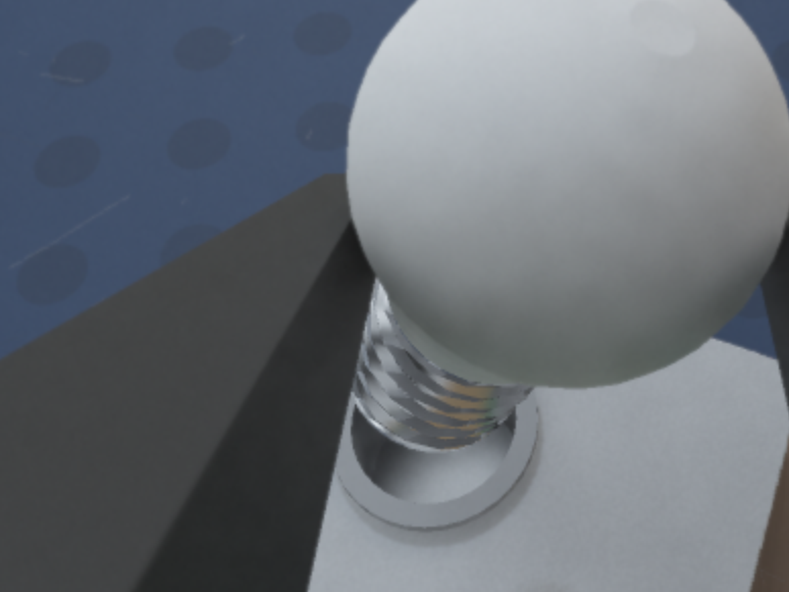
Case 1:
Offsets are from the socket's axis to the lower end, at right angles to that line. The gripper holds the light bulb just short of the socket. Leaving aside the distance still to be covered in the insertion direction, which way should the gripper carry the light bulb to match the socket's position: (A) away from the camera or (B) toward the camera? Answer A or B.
A

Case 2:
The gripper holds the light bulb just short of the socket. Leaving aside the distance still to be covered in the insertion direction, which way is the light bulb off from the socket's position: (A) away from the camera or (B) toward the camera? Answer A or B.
B

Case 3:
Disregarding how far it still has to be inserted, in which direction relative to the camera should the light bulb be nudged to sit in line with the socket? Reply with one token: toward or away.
away

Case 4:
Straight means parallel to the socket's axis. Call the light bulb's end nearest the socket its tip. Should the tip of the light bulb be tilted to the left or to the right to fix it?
The tip should be tilted to the right.

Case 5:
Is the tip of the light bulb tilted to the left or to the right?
The tip is tilted to the left.

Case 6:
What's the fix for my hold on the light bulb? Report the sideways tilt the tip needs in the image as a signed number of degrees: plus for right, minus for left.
20°

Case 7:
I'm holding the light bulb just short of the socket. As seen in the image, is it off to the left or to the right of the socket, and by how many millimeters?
To the right, 1.7 mm

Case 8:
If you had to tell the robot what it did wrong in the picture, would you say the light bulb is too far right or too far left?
I'd say it's too far right.

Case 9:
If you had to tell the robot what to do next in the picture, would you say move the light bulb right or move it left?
I'd say move it left.
